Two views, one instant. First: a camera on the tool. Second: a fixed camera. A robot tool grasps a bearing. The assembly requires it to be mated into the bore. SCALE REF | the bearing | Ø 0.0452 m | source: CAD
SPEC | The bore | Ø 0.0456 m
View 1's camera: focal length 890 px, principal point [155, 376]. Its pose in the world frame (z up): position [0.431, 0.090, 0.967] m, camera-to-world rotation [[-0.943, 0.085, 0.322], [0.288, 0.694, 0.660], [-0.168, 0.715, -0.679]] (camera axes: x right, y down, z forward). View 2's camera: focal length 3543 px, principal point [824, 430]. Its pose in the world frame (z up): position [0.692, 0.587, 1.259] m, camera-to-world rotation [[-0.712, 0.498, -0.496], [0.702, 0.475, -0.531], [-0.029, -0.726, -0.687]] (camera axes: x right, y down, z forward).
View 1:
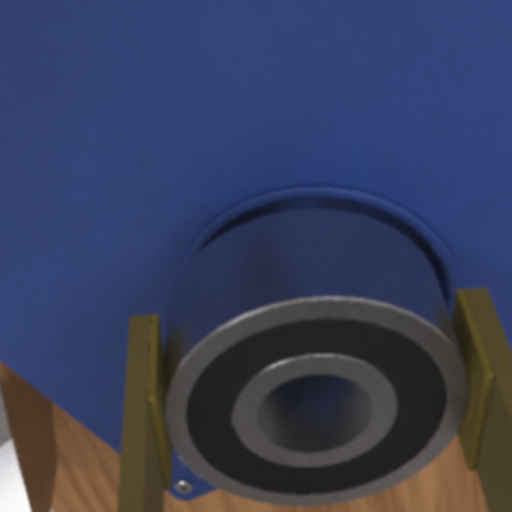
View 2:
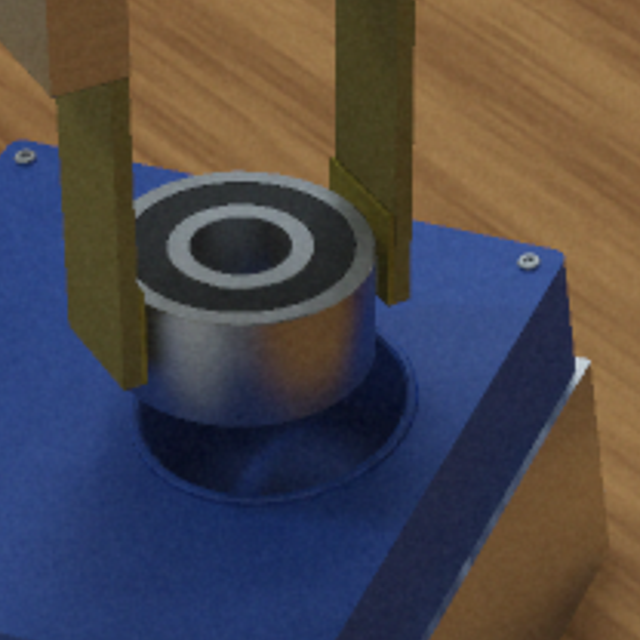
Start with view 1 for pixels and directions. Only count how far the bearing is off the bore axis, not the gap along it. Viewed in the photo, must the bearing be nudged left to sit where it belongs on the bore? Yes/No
No
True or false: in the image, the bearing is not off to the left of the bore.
False
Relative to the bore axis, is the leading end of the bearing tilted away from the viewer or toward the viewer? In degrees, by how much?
away, 2°
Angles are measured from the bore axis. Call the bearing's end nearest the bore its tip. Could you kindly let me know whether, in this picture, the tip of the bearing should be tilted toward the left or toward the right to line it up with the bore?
The tip should be tilted toward the right.
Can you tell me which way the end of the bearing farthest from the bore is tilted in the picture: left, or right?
Right
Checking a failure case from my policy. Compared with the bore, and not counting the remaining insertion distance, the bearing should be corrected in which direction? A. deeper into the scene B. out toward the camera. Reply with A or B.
A
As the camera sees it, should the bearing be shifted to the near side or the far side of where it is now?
the far side
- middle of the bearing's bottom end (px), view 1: [301, 323]
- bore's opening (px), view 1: [314, 306]
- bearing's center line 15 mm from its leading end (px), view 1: [310, 387]
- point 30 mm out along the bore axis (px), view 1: [305, 435]
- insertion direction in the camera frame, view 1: [0.17, -0.71, 0.68]
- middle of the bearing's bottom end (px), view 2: [242, 345]
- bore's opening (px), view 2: [273, 400]
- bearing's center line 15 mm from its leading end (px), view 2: [241, 274]
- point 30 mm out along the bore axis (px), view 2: [249, 268]
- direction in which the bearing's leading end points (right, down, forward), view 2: [-0.08, 0.79, 0.61]
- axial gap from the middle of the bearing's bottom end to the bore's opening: 10 mm
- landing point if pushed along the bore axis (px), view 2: [251, 388]
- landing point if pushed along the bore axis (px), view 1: [304, 284]
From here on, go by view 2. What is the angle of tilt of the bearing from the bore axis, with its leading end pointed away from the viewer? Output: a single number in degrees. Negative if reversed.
-4
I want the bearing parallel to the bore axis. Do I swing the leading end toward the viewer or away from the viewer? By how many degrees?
away, 4°
